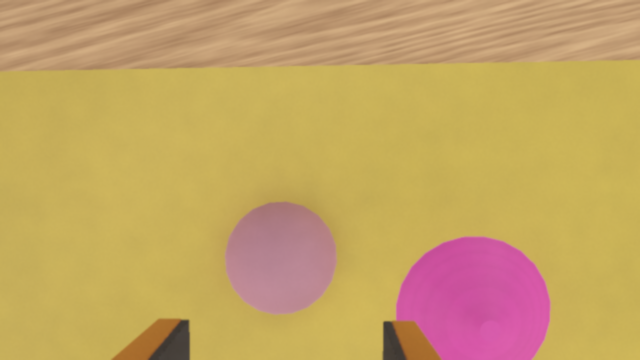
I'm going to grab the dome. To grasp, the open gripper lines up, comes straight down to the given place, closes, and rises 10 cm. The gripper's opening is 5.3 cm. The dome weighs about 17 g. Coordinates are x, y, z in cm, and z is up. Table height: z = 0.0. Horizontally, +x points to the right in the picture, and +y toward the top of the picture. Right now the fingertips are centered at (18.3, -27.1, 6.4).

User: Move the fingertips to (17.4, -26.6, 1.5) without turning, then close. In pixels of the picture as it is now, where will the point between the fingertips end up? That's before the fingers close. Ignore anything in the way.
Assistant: (274, 275)

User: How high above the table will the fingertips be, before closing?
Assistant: 1.5 cm

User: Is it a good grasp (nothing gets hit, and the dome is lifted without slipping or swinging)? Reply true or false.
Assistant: false
